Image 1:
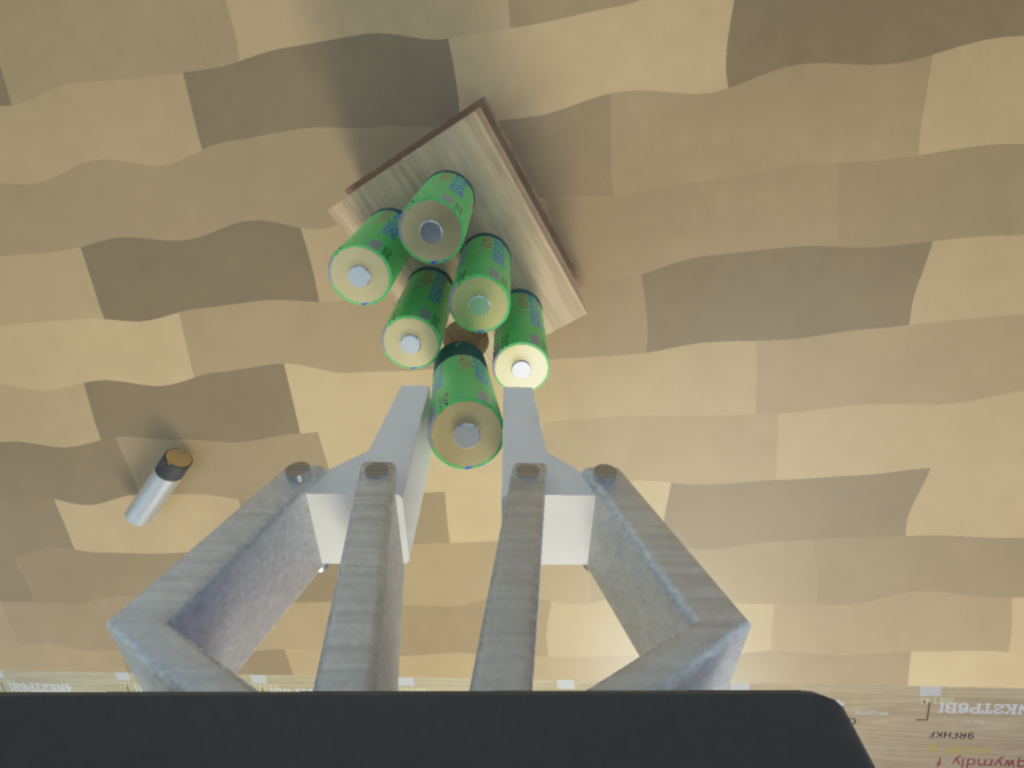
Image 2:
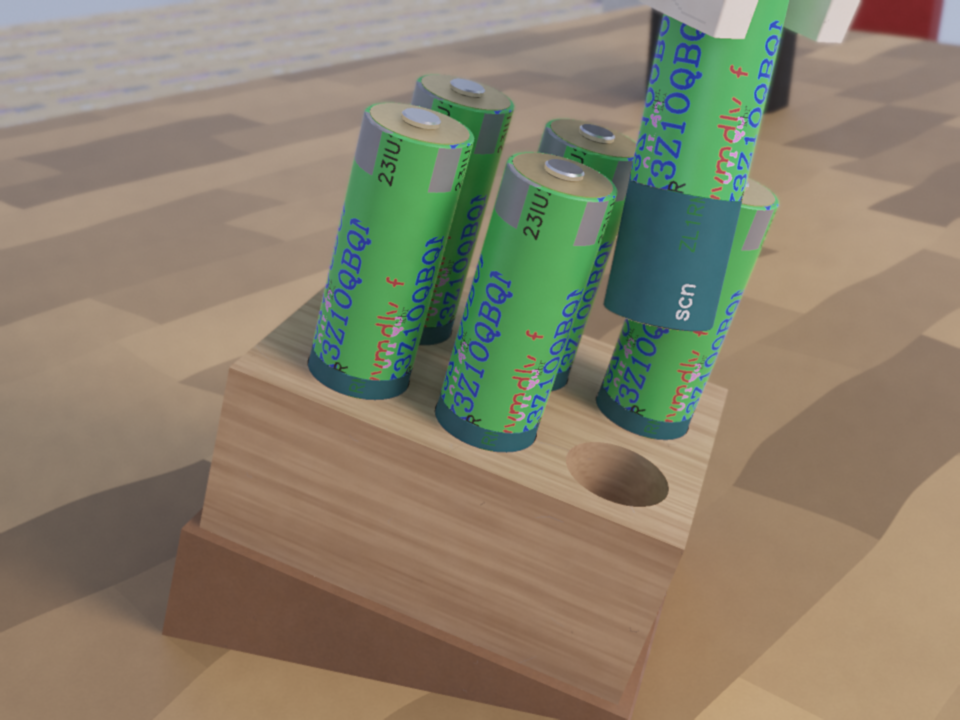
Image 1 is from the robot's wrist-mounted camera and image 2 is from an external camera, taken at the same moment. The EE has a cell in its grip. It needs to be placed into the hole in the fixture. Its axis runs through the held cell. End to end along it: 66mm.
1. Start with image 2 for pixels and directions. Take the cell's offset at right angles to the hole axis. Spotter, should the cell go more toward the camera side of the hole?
Yes
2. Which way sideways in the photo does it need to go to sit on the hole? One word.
right
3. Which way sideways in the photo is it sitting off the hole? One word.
left
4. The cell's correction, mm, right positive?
3.0 mm
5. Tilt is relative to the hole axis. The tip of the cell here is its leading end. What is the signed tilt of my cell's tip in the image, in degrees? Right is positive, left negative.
8°
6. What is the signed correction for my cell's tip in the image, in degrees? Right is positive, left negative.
-8°
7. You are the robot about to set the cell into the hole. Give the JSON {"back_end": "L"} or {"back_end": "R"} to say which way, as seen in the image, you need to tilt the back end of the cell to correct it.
{"back_end": "R"}
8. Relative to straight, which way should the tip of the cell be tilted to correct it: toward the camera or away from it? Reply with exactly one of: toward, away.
away
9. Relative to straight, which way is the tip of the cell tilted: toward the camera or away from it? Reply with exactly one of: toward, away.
toward
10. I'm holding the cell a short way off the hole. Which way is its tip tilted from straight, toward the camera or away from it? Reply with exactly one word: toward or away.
toward
